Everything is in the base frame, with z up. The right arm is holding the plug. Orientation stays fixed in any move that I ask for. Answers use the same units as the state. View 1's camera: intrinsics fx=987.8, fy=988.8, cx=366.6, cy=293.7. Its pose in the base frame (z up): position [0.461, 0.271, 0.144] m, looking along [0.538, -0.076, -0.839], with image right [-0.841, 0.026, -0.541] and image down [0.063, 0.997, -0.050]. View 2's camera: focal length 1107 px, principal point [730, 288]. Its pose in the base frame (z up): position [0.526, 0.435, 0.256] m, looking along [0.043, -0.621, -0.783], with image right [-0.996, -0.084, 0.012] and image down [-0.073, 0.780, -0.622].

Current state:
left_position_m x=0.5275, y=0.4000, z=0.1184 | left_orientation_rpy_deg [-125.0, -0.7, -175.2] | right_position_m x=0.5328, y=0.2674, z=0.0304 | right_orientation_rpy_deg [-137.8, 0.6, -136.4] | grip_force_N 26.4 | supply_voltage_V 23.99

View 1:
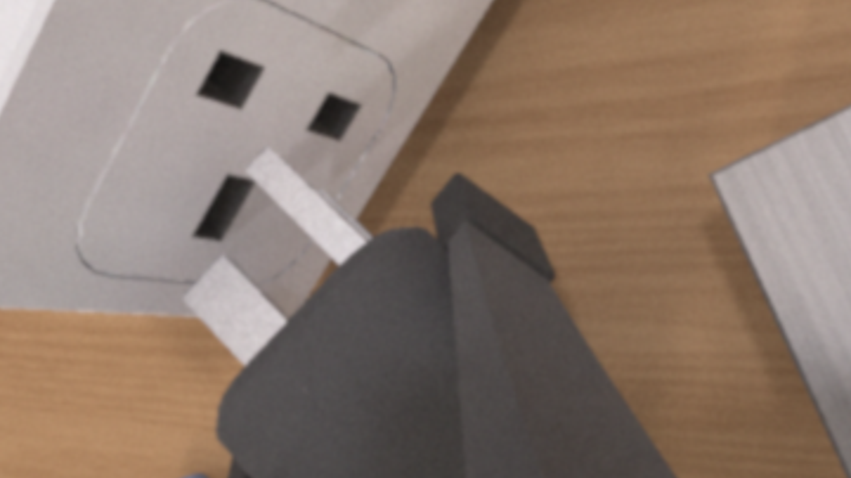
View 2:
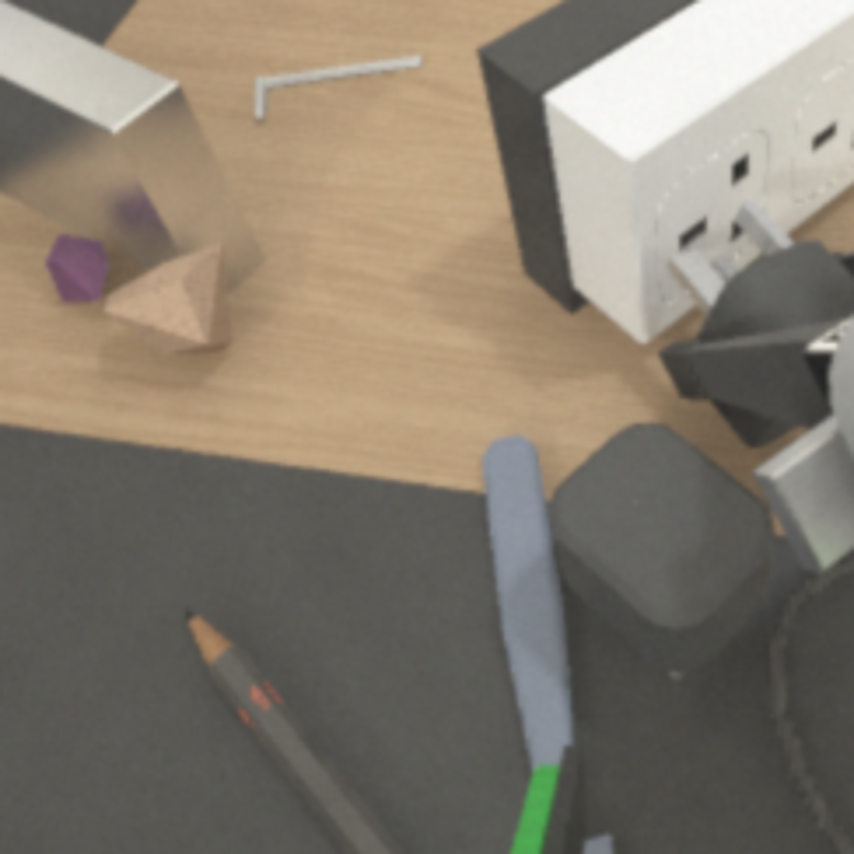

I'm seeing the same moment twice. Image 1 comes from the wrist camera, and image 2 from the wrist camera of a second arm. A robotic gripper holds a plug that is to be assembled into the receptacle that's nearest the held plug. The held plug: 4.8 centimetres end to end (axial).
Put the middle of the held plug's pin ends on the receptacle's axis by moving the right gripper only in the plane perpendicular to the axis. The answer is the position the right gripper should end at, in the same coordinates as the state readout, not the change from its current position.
x=0.5272, y=0.2607, z=0.0312
